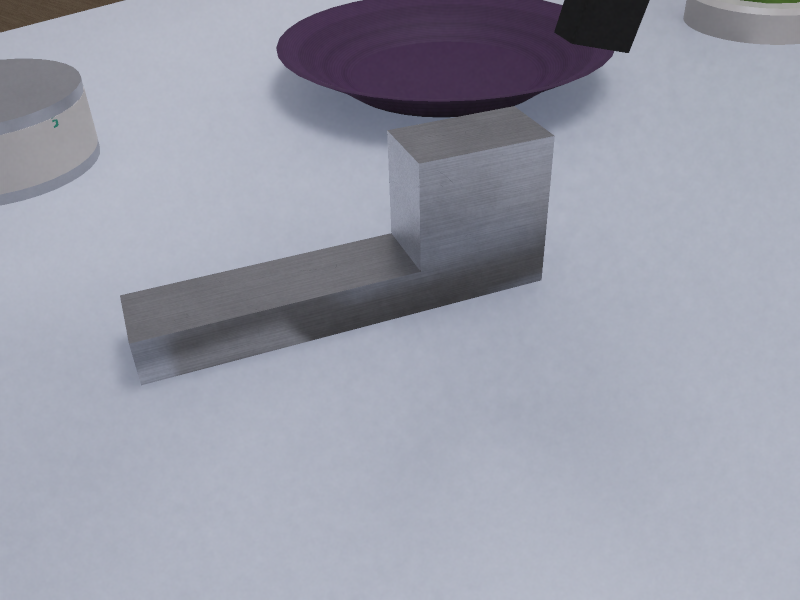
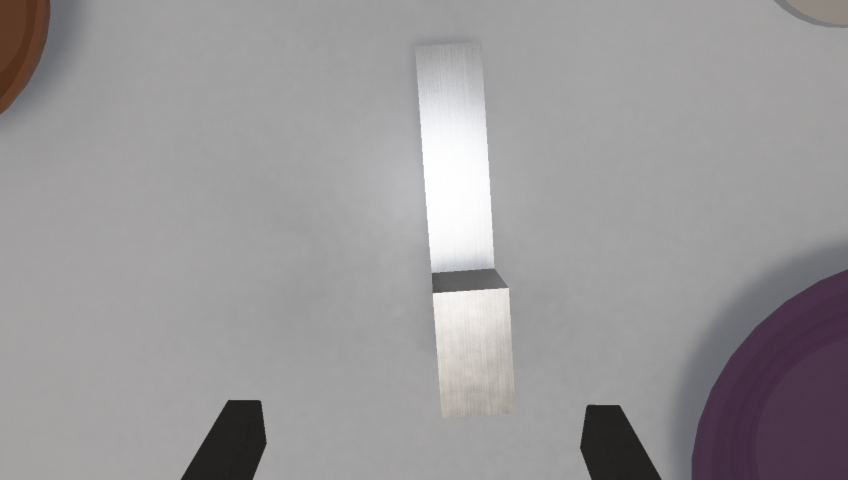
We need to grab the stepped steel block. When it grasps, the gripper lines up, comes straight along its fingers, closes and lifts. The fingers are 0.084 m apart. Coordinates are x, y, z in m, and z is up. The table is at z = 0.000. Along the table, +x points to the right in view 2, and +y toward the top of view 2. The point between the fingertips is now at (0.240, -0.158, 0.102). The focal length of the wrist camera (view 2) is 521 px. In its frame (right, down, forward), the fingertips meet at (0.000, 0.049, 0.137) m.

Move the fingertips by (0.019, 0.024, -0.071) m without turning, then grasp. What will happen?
It's held firmly, and lifts cleanly.

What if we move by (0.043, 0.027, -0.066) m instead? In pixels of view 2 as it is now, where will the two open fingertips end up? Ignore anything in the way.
(426, 275) and (645, 278)
